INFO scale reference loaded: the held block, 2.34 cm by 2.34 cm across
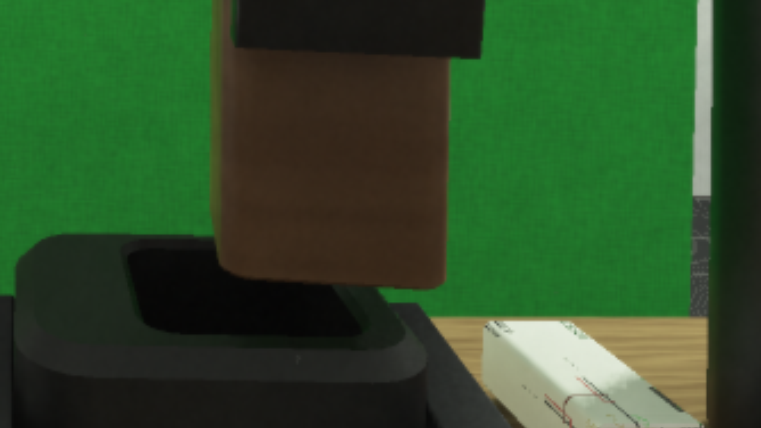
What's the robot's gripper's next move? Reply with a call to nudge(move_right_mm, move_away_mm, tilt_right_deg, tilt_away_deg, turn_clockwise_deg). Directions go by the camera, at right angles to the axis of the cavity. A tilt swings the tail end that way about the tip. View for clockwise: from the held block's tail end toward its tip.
nudge(-9.2, 1.9, 1, 0, -7)

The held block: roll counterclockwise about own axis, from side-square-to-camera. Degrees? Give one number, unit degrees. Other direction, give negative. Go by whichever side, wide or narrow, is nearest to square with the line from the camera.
9
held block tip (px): (317, 242)
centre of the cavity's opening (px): (235, 282)
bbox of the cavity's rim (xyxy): [124, 240, 372, 333]
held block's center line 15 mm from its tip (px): (318, 114)
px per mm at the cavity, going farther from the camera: 3.5
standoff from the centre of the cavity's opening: 6.7 mm
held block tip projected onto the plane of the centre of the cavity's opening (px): (315, 299)
